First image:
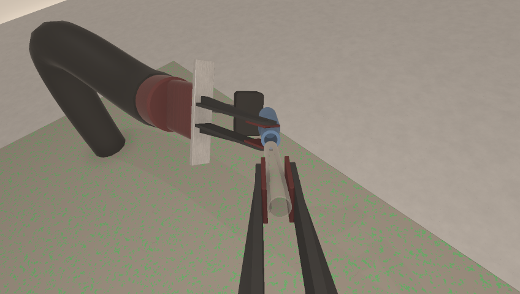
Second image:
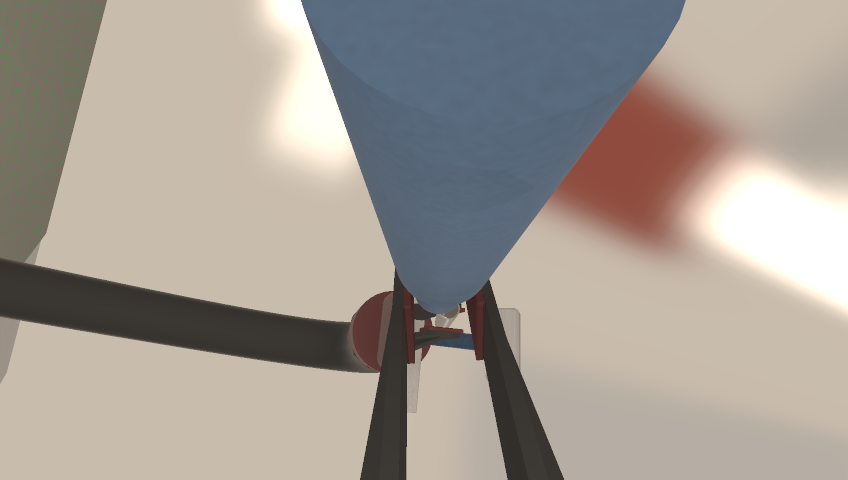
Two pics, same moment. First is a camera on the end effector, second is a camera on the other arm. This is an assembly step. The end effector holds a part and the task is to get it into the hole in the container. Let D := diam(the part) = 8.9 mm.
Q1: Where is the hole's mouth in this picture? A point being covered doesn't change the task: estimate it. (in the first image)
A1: (270, 139)
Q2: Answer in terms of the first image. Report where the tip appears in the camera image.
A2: (270, 147)
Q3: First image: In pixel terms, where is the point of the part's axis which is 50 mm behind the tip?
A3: (274, 173)
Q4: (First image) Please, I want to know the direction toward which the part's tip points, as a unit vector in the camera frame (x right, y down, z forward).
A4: [0.00, -0.25, 0.97]
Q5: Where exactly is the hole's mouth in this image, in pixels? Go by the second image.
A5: (438, 289)
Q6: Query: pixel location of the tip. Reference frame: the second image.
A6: (448, 308)
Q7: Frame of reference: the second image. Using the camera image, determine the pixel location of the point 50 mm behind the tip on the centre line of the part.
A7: (444, 318)
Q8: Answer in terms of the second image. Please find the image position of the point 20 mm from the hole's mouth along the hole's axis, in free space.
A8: (437, 297)
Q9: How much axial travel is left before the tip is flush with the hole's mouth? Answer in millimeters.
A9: 44.2 mm
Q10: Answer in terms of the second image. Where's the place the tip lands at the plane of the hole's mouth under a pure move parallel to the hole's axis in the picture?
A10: (454, 294)
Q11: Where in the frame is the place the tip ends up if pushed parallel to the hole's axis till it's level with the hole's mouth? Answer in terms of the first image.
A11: (269, 133)
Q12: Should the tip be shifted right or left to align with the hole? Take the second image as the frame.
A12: left
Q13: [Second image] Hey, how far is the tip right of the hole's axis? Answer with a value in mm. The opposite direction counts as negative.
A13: 4.9
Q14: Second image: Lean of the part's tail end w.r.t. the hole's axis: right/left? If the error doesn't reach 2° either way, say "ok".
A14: ok
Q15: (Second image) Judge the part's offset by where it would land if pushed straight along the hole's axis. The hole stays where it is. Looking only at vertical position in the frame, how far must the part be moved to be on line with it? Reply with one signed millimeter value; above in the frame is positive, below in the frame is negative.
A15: +1.6 mm
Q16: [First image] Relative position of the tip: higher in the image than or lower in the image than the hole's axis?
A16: higher
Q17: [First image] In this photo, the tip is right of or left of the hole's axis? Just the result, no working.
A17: left
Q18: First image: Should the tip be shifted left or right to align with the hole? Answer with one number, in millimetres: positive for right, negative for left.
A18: 1.4
